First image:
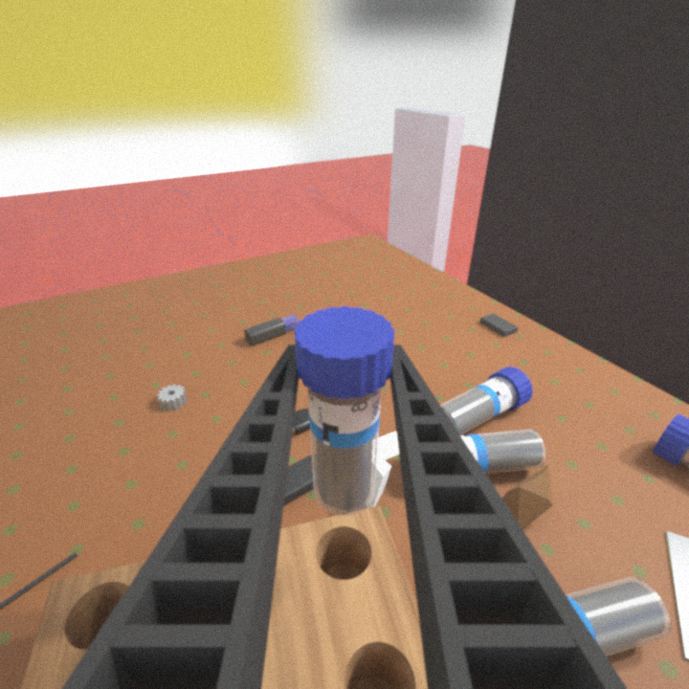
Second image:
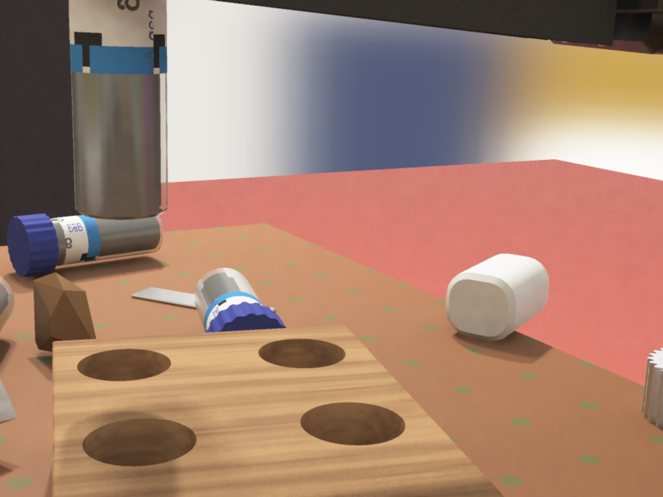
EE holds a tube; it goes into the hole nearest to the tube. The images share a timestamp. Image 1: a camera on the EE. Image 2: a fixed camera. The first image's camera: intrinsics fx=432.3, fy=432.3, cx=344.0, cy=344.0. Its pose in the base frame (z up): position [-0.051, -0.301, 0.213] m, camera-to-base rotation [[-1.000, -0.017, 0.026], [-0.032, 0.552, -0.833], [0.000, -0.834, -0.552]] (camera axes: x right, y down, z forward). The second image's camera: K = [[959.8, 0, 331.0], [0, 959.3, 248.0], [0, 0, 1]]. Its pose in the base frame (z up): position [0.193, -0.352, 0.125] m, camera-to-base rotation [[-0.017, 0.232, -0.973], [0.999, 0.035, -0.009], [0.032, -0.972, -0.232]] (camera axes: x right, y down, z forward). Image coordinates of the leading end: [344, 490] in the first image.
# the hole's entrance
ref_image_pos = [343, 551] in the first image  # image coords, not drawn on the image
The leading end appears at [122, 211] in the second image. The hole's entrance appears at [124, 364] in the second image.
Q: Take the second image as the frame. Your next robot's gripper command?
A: It's lined up and straight, so push it straight in.
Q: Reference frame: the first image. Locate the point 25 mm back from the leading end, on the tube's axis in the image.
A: [344, 444]
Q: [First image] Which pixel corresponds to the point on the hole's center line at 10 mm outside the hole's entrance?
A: [343, 538]
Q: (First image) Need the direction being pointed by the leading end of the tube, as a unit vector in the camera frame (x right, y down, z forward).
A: [0.00, 0.83, 0.55]
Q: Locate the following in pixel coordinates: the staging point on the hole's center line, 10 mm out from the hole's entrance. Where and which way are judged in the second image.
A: [123, 328]
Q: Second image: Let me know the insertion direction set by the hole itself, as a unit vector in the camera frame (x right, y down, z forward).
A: [-0.03, 0.97, 0.23]
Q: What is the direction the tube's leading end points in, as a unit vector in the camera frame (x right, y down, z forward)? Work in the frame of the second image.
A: [-0.03, 0.97, 0.23]
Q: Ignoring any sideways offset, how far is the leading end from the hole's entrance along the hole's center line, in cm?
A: 4.1 cm
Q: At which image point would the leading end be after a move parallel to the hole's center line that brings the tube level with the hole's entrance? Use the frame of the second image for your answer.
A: [125, 363]
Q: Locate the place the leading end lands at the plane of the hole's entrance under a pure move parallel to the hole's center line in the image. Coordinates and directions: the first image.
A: [344, 552]
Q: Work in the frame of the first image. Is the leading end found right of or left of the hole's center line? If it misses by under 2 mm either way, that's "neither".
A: neither
